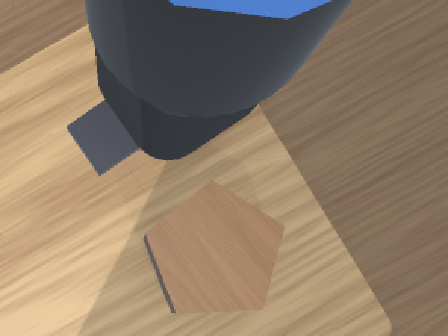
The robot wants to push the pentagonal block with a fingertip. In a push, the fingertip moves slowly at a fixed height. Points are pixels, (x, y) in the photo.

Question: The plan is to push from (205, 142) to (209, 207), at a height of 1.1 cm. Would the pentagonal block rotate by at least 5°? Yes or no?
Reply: No
